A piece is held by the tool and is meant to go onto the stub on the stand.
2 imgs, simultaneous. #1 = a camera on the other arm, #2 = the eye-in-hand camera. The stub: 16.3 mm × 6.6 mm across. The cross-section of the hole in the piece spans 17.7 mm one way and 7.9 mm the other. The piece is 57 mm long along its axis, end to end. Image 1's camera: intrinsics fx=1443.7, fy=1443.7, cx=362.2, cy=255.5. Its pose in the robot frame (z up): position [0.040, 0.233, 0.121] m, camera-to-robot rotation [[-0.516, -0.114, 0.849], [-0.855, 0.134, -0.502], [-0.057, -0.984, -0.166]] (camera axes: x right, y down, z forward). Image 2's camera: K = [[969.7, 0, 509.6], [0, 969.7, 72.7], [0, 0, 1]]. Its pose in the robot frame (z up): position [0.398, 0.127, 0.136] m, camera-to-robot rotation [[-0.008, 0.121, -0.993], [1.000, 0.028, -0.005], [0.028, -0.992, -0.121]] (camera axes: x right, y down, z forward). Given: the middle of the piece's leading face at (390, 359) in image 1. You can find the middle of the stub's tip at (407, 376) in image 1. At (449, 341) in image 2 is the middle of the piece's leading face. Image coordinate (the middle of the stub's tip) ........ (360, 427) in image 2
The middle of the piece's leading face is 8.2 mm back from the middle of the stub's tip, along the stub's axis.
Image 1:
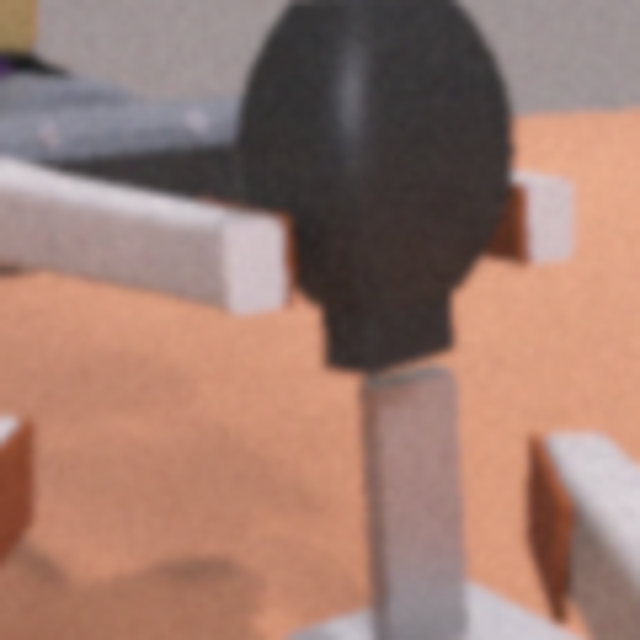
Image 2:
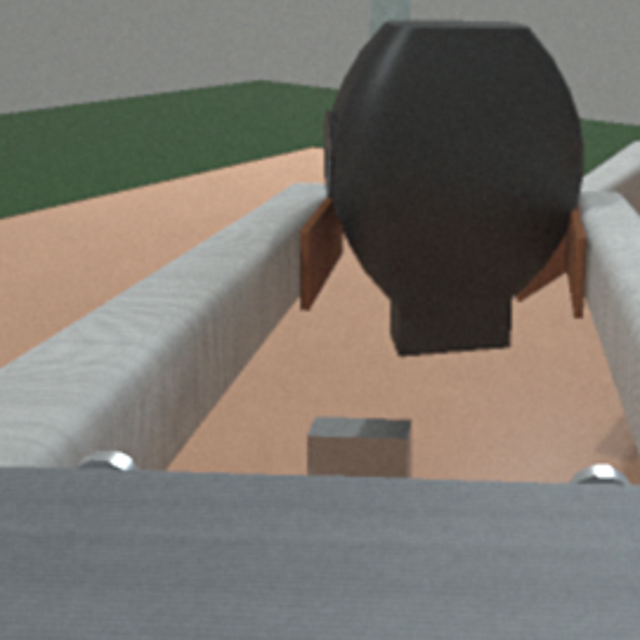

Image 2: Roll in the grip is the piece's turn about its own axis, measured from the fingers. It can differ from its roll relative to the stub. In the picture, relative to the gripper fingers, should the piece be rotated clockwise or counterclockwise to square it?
It should be rotated clockwise.
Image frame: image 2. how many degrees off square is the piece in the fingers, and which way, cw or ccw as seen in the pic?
16° ccw
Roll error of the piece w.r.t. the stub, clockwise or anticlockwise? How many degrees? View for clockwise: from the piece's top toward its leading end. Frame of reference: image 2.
Anticlockwise, 16°
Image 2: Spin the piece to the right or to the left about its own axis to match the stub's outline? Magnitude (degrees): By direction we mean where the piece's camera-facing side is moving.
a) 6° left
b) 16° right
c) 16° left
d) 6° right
c
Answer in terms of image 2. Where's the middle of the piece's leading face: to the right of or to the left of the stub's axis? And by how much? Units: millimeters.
Right, 15 mm
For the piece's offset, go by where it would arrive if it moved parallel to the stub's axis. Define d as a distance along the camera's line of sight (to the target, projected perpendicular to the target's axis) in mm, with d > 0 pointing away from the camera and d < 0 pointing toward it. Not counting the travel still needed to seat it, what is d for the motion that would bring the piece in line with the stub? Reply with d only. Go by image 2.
-15
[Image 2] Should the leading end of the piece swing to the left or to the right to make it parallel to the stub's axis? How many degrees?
0°
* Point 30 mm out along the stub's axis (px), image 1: (398, 205)
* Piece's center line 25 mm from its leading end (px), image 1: (382, 203)
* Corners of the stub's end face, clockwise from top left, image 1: (357, 381), (435, 364), (456, 371), (377, 388)
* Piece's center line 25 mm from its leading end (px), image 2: (452, 206)
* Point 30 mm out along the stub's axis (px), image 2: (362, 250)
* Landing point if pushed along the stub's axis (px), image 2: (448, 385)
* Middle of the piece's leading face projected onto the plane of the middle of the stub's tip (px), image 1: (393, 410)
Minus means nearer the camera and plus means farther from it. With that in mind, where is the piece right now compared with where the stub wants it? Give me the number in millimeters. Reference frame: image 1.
-21 mm
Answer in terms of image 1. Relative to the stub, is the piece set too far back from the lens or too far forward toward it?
Too far forward toward the lens, 21 mm.
